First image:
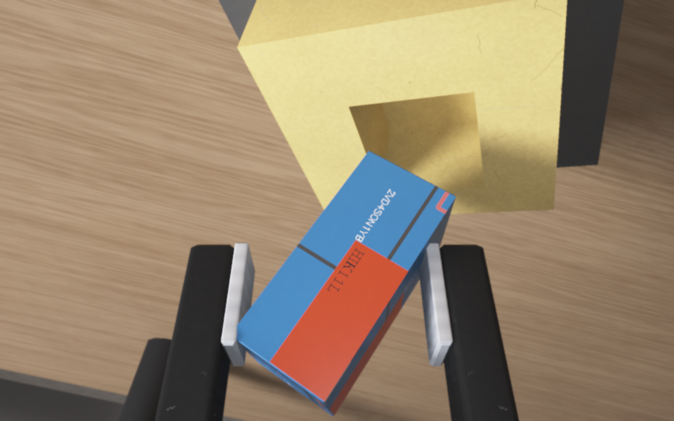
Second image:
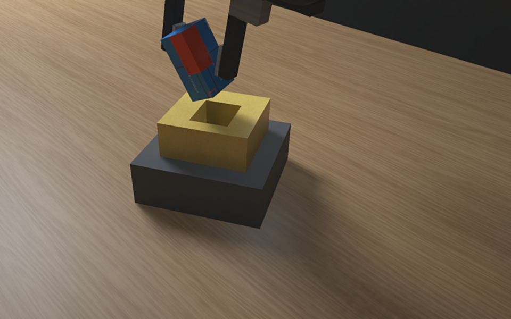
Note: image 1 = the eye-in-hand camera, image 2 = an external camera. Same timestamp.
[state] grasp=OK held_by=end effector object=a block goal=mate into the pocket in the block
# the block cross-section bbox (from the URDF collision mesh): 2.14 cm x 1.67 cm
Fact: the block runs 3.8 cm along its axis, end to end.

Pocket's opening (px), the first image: [421, 150]
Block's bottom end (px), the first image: [407, 202]
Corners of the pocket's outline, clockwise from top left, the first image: [348, 106], [474, 91], [484, 189], [381, 194]
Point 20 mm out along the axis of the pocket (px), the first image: [414, 234]
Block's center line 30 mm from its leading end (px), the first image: [314, 338]
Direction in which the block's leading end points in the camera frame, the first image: [0.56, -0.75, 0.35]
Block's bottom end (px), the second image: [213, 90]
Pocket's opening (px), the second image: [216, 112]
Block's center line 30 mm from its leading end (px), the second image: [189, 42]
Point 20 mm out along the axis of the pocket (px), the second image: [215, 80]
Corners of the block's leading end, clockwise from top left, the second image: [192, 102], [213, 84], [234, 79], [213, 97]
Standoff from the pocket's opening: 13 mm
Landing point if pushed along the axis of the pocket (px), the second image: [213, 111]
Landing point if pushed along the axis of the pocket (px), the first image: [412, 148]
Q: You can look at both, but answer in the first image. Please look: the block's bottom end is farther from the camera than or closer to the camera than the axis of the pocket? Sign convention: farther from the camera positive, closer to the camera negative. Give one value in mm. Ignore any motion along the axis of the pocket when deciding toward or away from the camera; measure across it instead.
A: 0
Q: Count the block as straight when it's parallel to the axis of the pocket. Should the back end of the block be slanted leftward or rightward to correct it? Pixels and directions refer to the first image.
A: It should be slanted rightward.
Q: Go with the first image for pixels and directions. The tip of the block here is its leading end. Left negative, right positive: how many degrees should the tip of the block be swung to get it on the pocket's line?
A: -26°
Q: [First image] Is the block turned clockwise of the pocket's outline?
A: Yes.
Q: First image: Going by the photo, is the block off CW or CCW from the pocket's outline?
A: It's off 17° CW.
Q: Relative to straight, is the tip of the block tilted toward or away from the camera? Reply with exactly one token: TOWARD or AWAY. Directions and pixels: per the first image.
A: TOWARD
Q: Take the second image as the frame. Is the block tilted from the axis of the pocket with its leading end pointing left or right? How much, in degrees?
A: Right, 25°
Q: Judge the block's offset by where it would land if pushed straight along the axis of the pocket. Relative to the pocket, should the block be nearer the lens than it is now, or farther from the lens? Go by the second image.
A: Nearer
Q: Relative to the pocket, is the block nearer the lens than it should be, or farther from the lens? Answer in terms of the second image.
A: Farther
